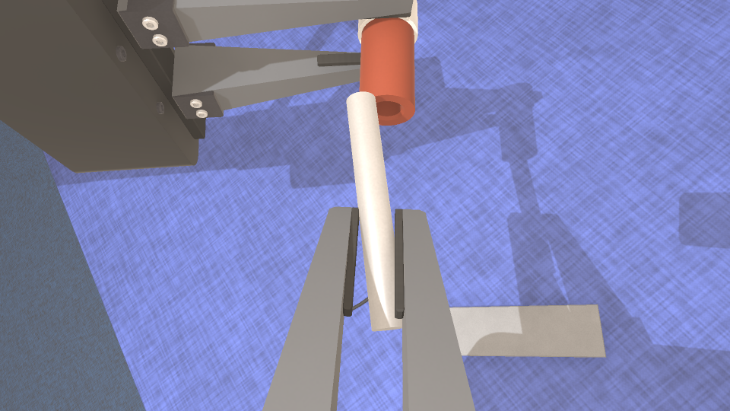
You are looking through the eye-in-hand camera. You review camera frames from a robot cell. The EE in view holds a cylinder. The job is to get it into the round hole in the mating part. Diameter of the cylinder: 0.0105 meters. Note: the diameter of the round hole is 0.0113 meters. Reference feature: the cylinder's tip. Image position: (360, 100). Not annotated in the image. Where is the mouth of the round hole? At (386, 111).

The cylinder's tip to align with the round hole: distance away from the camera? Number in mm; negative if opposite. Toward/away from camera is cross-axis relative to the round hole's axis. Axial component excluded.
12

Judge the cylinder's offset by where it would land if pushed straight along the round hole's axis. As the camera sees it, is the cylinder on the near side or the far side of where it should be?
the near side

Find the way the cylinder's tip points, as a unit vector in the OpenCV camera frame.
[-0.11, -0.93, 0.34]

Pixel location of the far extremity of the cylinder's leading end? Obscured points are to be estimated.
(361, 108)

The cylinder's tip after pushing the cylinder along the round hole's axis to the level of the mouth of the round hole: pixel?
(361, 93)

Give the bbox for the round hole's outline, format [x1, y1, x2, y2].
[372, 103, 401, 118]

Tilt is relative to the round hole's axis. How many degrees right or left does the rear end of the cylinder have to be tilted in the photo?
7.9° left.

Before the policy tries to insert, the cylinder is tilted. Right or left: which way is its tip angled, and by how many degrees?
Left, 7.9 degrees

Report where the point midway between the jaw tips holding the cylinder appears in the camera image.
(377, 212)

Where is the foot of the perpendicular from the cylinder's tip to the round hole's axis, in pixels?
(386, 118)

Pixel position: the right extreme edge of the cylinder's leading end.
(375, 98)

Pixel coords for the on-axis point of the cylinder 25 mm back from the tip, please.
(368, 163)

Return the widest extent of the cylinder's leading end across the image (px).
29

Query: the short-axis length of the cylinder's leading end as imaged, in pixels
16
